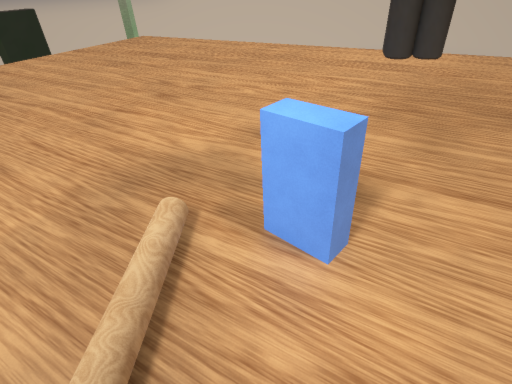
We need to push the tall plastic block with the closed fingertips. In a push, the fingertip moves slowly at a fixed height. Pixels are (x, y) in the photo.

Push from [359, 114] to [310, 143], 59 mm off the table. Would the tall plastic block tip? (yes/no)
yes

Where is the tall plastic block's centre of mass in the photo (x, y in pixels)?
[307, 182]
